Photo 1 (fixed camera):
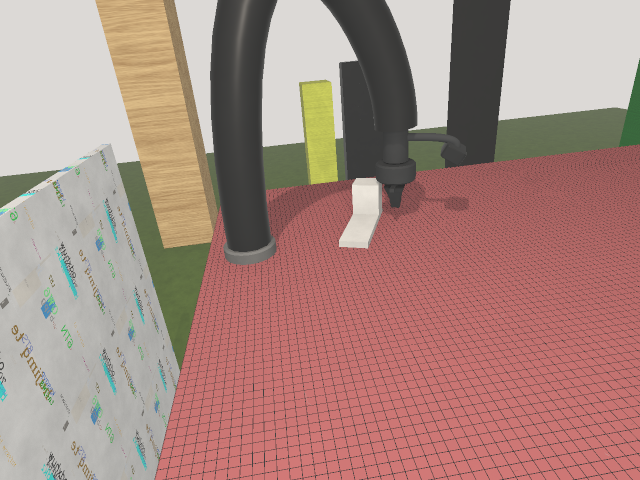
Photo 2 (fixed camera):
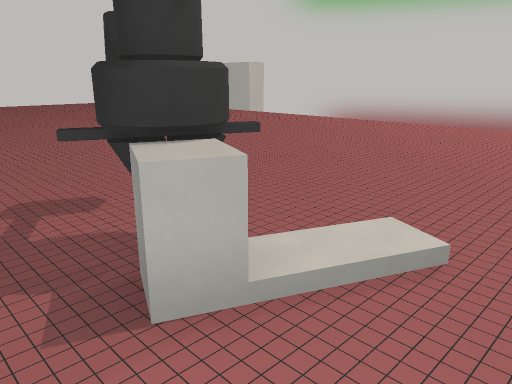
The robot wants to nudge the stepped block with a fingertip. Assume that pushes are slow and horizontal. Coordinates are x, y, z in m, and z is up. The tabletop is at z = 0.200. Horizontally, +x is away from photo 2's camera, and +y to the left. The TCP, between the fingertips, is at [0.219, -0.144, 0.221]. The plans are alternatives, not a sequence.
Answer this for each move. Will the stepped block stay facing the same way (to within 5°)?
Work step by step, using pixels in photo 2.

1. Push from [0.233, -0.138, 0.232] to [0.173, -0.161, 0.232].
Center of mass: [237, 232]
Path: [165, 190] to [184, 222]
Looking along the push, its line passes 0.025 m right of the center of mass.
Pushing on the right turns it counterclockwise.
Answer: No.

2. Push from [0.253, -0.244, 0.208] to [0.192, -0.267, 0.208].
Center of mass: [237, 232]
Path: [325, 216] to [384, 251]
Looking along the push, its line passes 0.081 m left of the center of mass.
Pushing on the left turns it clockwise.
Answer: No.
